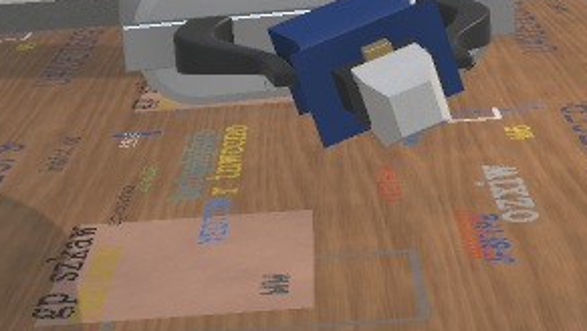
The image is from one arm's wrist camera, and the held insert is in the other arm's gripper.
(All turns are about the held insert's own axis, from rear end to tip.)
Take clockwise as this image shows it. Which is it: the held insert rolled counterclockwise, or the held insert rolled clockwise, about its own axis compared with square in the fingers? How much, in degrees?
17 degrees counterclockwise

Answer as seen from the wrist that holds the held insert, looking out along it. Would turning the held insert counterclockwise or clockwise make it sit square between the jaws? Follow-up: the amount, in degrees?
17 degrees counterclockwise
